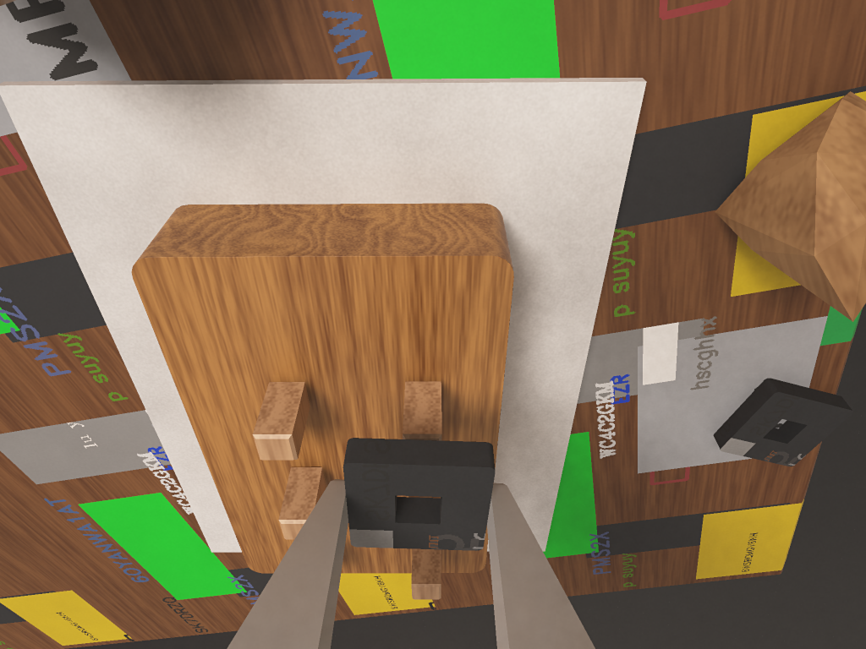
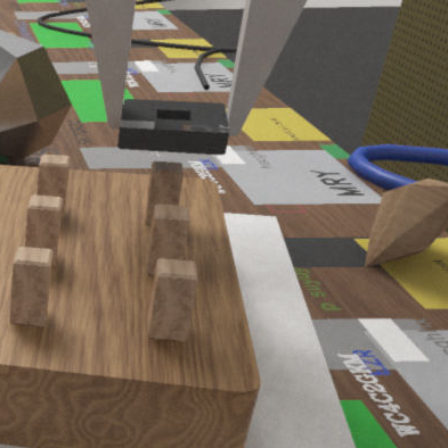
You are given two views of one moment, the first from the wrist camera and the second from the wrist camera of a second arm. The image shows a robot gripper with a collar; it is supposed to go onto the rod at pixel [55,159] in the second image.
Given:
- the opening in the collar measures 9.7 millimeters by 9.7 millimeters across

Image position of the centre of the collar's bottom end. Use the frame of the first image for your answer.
(419, 484)
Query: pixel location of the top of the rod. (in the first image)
(275, 449)
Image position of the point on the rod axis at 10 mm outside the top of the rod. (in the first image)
(265, 486)
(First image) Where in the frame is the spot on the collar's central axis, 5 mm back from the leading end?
(418, 503)
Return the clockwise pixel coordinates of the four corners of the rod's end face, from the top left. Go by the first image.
(255, 439), (288, 438), (293, 459), (261, 460)
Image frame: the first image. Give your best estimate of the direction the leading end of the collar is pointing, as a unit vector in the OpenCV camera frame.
[0.01, -0.62, 0.79]
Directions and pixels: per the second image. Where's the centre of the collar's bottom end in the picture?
(170, 136)
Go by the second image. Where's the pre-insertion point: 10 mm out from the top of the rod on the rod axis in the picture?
(57, 128)
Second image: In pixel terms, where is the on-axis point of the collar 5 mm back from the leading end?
(173, 119)
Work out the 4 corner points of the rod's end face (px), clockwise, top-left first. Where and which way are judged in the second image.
(43, 154), (67, 155), (66, 164), (41, 162)
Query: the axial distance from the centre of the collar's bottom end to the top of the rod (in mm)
9.4
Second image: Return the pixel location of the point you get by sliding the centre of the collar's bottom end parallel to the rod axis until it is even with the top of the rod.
(166, 166)
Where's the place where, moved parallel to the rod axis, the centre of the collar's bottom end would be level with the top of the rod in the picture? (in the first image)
(419, 449)
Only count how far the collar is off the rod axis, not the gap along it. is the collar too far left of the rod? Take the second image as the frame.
no
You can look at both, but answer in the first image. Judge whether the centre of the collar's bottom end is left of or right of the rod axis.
right
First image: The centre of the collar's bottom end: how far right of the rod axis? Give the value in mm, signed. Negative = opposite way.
33.0
